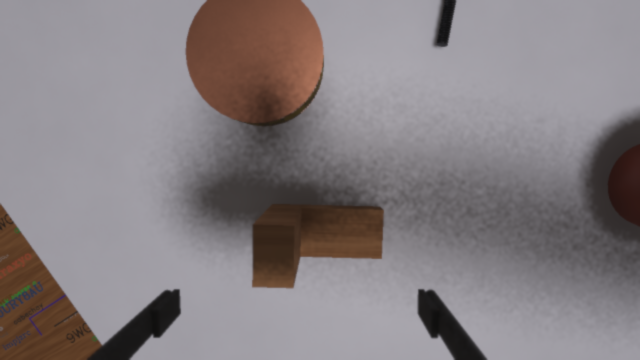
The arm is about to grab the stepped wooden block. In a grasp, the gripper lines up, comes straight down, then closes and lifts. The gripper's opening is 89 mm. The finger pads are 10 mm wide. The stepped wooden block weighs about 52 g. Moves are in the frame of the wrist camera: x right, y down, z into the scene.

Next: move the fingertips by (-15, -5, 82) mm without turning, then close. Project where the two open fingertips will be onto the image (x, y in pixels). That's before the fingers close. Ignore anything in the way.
(207, 247) and (356, 247)

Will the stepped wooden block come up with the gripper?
Yes
